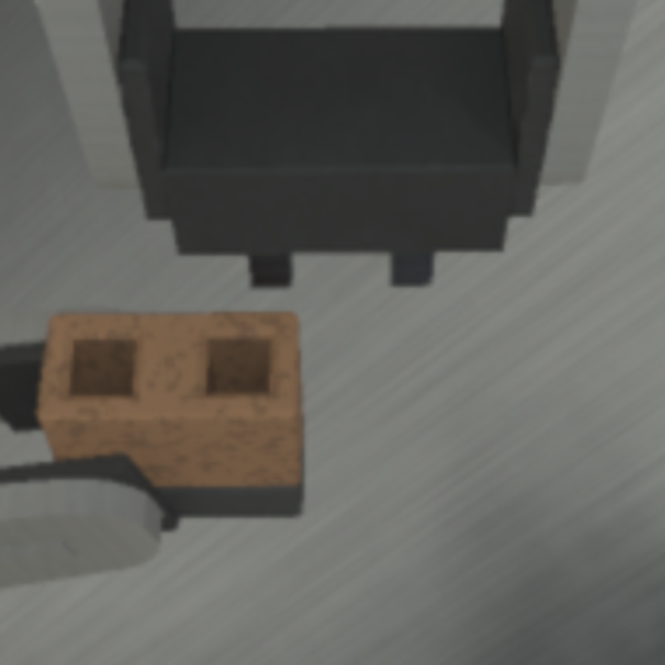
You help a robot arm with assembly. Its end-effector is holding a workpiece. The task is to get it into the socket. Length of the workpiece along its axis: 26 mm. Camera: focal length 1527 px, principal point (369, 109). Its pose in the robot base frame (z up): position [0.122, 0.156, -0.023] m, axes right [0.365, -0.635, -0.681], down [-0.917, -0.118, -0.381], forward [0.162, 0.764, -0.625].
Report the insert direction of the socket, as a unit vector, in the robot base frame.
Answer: [-0.43, 0.55, -0.72]

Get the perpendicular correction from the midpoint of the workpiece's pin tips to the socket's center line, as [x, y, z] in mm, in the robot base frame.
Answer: [-10.1, 6.3, 10.8]

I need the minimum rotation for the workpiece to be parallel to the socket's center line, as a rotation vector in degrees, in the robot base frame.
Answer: [-1, 1, 1]

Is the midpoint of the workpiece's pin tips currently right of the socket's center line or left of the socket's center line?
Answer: Right

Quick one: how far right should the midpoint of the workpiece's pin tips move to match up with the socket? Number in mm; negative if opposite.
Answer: -15.7

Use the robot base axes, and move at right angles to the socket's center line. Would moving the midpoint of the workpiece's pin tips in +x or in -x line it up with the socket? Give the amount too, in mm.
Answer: -x, 10.1 mm

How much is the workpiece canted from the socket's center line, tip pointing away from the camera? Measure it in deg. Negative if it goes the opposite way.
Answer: 2

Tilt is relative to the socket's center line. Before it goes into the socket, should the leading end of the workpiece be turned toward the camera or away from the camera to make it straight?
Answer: toward

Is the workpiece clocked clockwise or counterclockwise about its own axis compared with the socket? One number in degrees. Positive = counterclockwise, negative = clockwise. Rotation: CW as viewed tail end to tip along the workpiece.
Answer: 0

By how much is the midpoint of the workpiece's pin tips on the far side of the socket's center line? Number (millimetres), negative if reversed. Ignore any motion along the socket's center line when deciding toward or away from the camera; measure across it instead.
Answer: 3.6

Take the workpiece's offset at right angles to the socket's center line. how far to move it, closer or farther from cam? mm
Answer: closer, 3.6 mm

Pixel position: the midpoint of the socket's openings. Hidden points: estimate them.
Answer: (170, 362)

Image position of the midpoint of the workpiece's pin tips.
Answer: (341, 268)

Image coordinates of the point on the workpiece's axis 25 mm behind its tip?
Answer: (339, 102)

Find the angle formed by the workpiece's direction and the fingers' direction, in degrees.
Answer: 2°

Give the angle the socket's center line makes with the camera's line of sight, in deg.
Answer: 28°

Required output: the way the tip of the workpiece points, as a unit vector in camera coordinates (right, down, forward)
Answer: [-0.01, 0.57, 0.82]

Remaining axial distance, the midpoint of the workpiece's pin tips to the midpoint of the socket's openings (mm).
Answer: 6.6 mm

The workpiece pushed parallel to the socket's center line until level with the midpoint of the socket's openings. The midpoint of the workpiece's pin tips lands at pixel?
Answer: (341, 306)

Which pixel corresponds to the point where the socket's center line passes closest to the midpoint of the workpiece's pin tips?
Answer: (162, 325)
